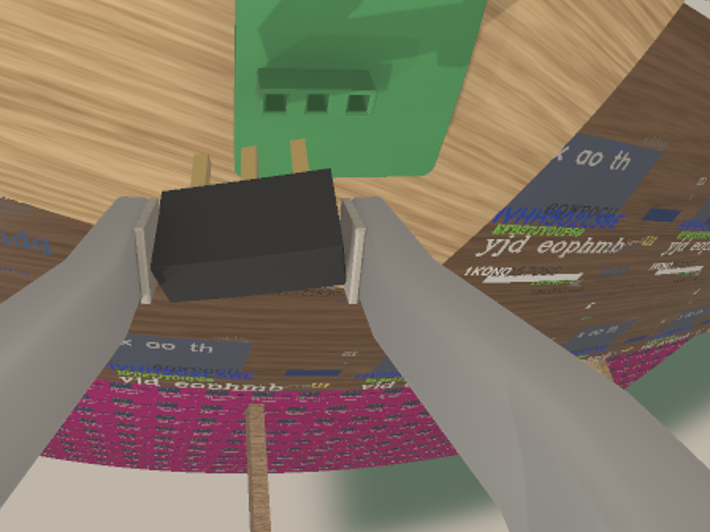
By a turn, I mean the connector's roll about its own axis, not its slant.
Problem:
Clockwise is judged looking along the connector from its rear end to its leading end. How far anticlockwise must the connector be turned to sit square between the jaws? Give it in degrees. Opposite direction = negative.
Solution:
-11.0
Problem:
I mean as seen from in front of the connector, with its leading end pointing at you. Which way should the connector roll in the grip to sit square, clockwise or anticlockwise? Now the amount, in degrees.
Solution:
11.0° anticlockwise
